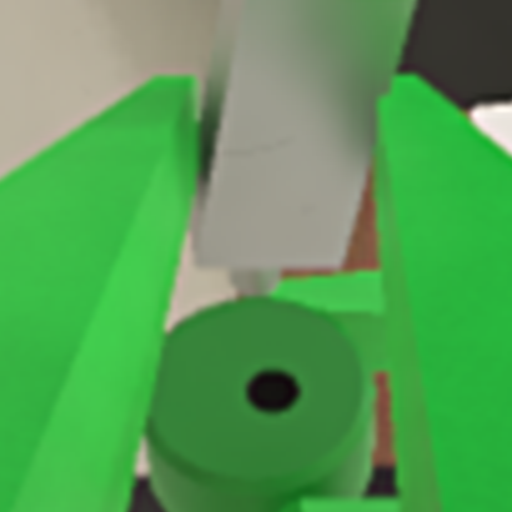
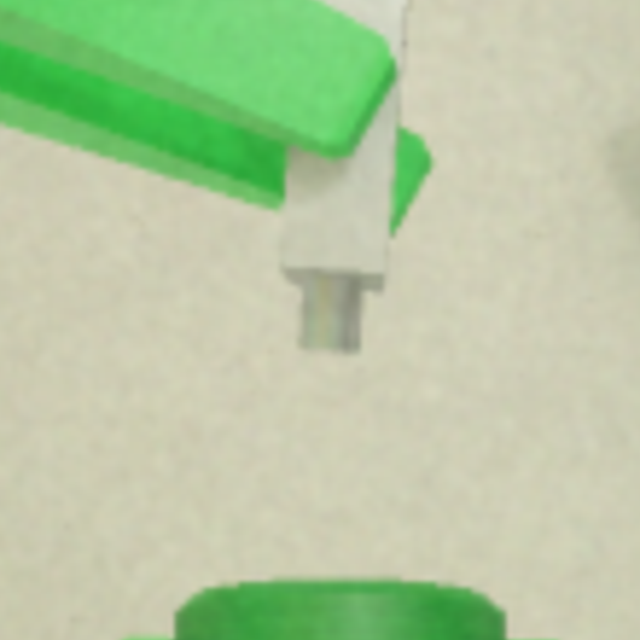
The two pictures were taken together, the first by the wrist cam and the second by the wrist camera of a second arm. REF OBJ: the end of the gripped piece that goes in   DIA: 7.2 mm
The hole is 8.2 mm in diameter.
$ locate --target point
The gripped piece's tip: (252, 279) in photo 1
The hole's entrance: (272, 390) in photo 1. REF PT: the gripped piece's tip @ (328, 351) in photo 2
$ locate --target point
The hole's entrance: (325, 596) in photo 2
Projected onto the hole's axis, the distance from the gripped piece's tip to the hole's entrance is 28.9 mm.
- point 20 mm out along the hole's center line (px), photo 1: (268, 314)
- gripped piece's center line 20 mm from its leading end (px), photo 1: (276, 172)
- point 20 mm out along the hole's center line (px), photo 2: (327, 421)
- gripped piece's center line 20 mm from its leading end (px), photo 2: (342, 181)
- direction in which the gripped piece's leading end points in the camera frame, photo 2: [-0.08, 1.00, 0.02]
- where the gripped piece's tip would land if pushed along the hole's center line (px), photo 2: (326, 598)
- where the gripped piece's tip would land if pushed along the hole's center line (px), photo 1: (260, 392)

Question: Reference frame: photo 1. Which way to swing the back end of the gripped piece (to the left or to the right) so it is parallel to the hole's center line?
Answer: left

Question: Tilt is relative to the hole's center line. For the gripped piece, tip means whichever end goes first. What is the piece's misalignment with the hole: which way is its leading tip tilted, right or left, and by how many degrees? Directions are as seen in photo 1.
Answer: Left, 11 degrees

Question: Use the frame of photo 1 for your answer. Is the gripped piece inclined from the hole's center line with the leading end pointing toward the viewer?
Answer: yes

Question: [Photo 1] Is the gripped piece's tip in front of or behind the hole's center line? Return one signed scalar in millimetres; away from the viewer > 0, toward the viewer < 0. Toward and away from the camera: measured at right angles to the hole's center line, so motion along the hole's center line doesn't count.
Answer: 0
